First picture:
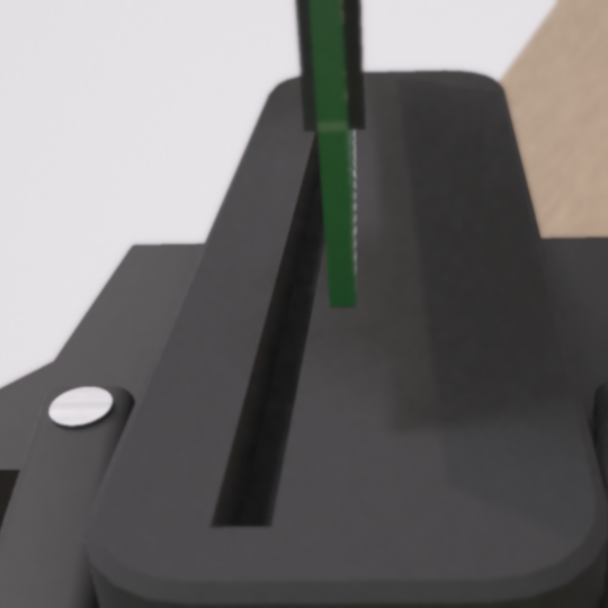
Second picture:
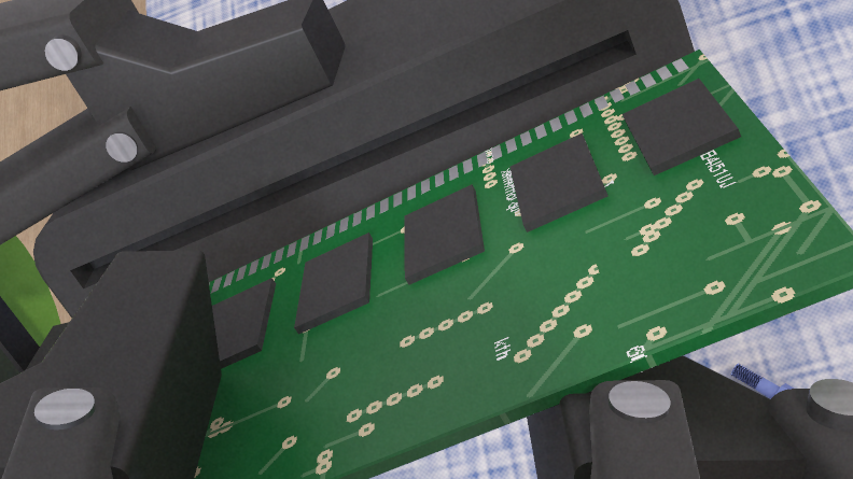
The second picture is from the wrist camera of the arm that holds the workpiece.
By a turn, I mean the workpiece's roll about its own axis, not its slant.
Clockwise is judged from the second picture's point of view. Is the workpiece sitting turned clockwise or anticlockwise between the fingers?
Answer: Anticlockwise
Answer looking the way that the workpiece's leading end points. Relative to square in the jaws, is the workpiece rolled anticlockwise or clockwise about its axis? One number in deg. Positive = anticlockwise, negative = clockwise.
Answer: 26
